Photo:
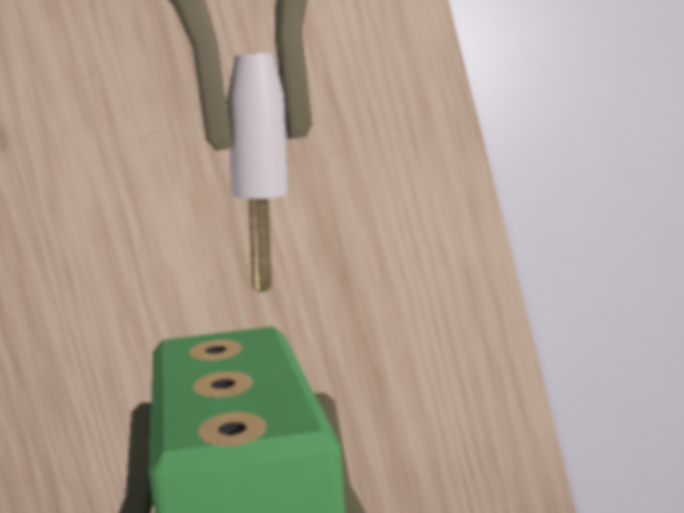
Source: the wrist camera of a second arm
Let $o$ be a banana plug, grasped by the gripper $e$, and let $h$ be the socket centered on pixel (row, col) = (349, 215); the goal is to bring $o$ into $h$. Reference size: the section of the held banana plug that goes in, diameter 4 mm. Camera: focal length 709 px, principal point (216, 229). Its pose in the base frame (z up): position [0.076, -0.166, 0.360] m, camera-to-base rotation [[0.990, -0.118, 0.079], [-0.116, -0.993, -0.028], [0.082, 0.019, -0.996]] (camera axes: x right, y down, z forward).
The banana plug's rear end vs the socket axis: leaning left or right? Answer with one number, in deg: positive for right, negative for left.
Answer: 3
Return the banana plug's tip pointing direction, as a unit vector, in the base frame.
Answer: [-0.05, -0.98, -0.18]
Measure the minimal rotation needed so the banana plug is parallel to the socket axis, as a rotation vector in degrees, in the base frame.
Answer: [0, -1, 3]
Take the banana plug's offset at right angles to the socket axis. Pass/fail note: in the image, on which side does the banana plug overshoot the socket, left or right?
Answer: Right
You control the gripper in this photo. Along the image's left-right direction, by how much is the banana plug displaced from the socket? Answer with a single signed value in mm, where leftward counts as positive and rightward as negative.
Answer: -10 mm
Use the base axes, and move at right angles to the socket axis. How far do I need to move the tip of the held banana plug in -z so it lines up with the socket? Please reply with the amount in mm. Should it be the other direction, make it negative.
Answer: 2
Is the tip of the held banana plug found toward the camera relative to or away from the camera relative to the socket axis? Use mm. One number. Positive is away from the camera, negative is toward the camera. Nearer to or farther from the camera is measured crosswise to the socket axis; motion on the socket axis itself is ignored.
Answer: -1
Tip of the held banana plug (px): (261, 289)
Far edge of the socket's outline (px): (215, 345)
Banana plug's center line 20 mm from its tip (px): (258, 183)
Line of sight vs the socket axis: 69°
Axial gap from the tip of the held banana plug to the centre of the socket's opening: 11 mm
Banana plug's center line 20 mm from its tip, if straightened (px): (252, 183)
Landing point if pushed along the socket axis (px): (267, 346)
